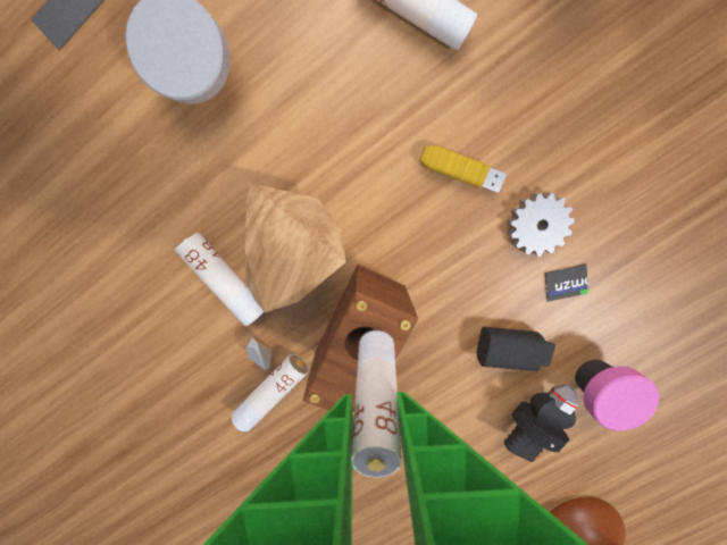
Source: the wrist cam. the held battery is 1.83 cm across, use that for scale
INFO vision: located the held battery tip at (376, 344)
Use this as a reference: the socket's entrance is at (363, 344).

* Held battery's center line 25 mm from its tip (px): (376, 379)
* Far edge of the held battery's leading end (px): (377, 357)
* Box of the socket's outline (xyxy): [344, 326, 382, 360]
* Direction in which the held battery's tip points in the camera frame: [0.04, -0.47, 0.88]
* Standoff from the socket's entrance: 1.9 mm
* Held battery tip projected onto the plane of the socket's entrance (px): (376, 342)
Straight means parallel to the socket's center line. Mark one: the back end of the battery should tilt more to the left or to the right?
right
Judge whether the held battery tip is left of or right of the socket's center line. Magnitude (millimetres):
6.8 mm right
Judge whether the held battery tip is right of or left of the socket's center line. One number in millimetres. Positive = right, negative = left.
6.8
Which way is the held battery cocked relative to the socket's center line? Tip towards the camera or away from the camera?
Towards
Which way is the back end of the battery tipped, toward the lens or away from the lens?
Away from the lens
